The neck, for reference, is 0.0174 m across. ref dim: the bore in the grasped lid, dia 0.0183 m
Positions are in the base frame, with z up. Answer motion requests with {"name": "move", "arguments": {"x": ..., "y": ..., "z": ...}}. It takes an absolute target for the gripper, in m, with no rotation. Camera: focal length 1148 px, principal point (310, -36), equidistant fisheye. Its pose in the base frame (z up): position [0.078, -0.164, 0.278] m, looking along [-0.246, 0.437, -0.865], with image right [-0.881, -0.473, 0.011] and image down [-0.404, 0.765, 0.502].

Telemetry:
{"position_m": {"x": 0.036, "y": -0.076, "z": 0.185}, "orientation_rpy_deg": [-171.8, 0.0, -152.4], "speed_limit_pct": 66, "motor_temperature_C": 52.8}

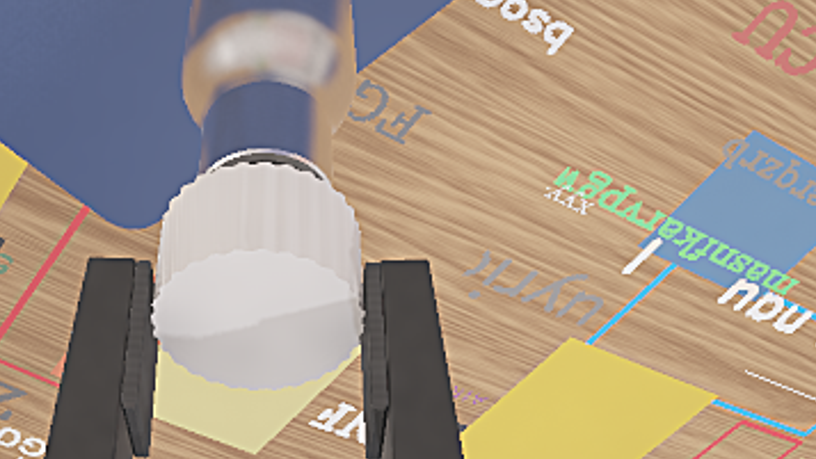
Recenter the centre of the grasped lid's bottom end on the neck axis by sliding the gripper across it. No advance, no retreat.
{"name": "move", "arguments": {"x": 0.036, "y": -0.076, "z": 0.185}}
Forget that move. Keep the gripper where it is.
{"name": "move", "arguments": {"x": 0.036, "y": -0.076, "z": 0.185}}
